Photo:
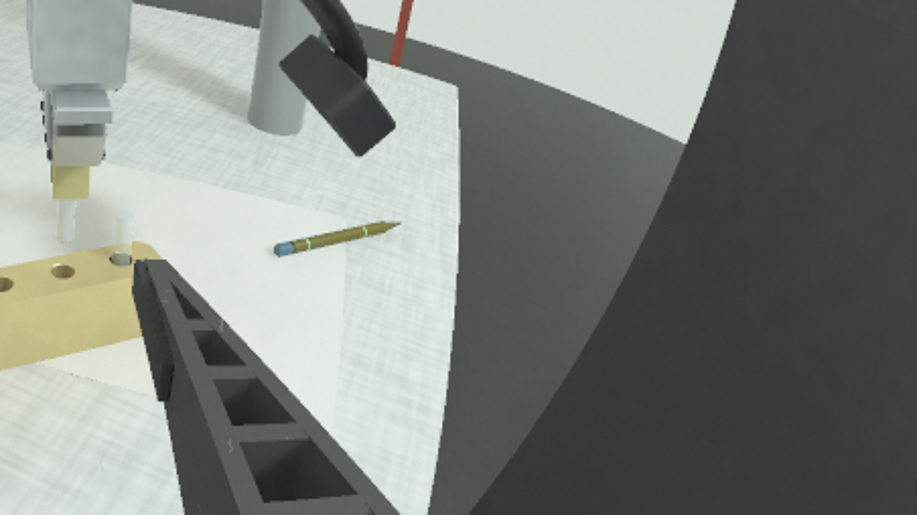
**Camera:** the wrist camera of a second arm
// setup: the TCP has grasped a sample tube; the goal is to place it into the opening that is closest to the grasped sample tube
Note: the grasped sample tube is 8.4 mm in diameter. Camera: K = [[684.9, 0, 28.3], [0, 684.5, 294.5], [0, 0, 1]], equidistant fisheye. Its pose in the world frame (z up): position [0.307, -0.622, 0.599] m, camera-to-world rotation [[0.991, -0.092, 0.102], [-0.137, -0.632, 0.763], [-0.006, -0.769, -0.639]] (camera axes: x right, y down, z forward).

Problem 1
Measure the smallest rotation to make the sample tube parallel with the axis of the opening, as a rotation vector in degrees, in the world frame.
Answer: [-2, 0, 0]
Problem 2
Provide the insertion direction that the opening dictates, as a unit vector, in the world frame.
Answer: [0.00, 0.00, -1.00]
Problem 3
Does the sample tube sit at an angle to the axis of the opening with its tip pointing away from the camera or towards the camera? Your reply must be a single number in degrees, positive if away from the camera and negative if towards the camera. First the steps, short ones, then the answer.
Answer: Tip at [64, 242]
20 mm back along its center line: [66, 207]
If it were straight, that would be at [66, 206]
The difference has a component of 0.9 px towards the camera
At about 1.18 px/mm, that's 0.9 / 1.18 = 0.8 mm
Its rear end leans asin(0.8 / 20) = 2° that way, so its tip points away from the camera
Answer: 2
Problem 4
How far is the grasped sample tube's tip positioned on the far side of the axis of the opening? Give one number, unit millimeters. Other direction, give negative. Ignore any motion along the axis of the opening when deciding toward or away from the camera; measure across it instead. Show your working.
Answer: Tip at [64, 242], opening at [62, 270]
Gap along the axis ≈ 13.0 mm
Pushed straight in, it lands at [64, 264]
Its miss has a component of 6.7 px away from the camera
Scale that way ≈ 1.27 px/mm
Offset = 6.7 / 1.27 = 5.3 mm
Answer: 5.3
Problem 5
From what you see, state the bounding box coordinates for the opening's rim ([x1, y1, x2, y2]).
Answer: [50, 263, 74, 278]
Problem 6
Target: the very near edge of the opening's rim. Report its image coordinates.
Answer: [62, 278]
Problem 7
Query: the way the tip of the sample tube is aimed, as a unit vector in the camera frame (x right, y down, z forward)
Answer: [0.00, 0.74, 0.67]
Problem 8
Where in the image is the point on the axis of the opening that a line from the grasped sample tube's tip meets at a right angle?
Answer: [63, 248]
